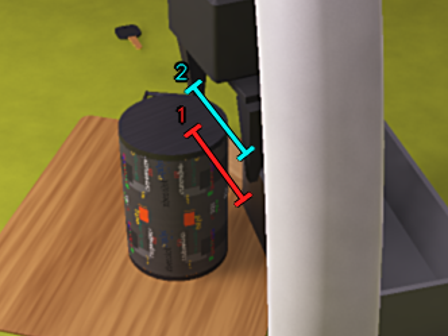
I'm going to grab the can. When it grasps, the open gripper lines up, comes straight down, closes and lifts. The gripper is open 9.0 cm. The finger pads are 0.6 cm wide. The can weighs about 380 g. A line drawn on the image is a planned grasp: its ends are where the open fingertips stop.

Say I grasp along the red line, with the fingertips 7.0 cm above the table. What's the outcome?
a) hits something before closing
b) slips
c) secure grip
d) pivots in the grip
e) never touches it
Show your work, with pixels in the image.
Open fingertips: (192, 130) and (243, 199)
Way in: clear.
The fingers overlap it by 4.0 cm from their tips.
They meet a corner or a slope.
That's too steep for friction to hold.
Answer: b
